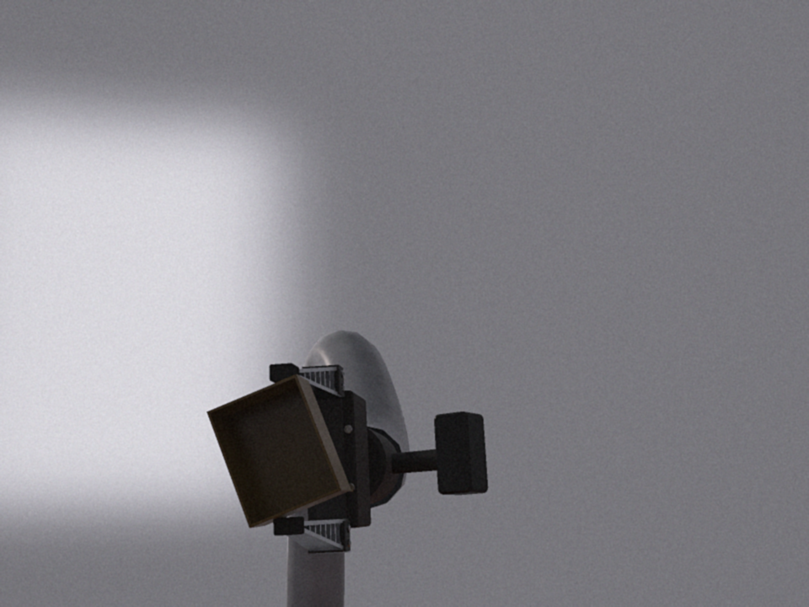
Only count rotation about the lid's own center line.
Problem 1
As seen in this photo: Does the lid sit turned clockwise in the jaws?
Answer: No
